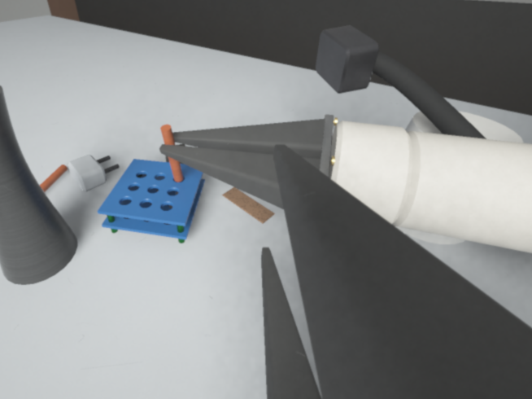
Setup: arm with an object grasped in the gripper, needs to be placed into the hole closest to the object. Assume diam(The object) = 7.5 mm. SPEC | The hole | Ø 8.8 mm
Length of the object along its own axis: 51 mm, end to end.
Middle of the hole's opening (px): (178, 178)
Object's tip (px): (178, 178)
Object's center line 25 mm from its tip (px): (172, 155)
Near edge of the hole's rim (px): (179, 182)
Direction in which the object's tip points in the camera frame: [0.11, 0.73, 0.67]
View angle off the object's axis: 44.3°
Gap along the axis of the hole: 2 mm
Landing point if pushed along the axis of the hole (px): (178, 180)
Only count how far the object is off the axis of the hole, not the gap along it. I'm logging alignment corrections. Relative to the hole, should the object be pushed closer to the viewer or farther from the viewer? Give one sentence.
It should be pushed farther from the viewer.
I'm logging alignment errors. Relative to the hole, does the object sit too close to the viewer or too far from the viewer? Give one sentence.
It sits too close to the viewer.
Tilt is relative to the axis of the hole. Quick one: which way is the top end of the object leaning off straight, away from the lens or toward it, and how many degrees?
Toward the lens, 7.5°
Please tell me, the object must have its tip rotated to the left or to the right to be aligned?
To the left.
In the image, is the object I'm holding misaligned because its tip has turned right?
Yes
